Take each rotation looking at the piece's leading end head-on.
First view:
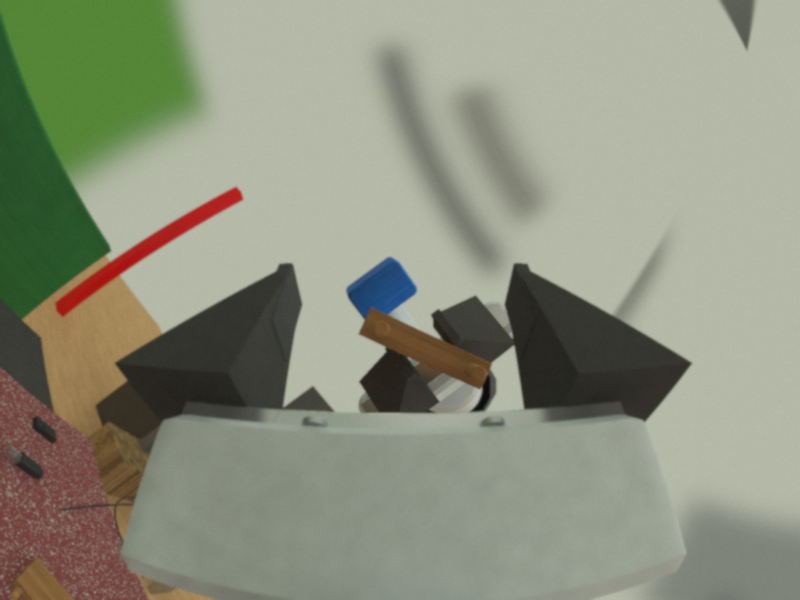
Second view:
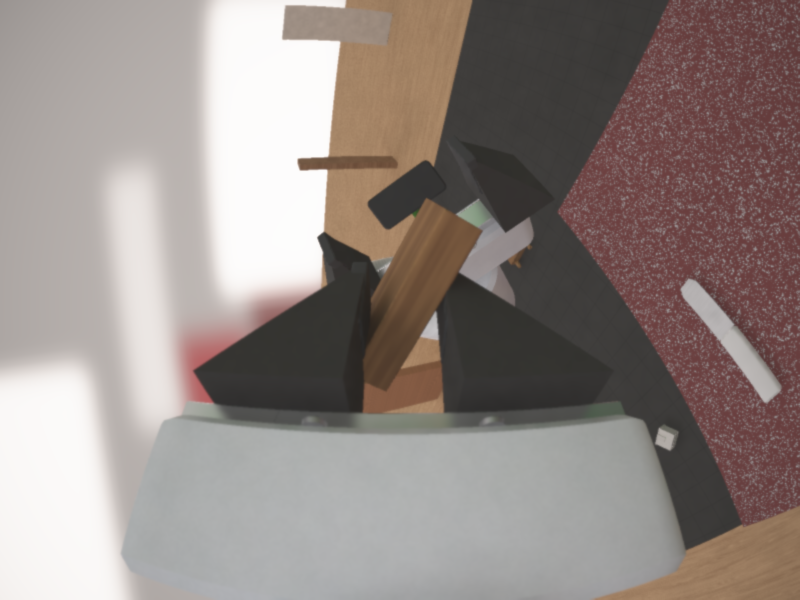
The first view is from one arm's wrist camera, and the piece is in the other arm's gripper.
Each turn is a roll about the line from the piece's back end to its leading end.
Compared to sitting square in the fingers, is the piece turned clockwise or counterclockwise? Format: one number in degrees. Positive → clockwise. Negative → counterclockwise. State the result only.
-29
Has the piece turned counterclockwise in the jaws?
yes
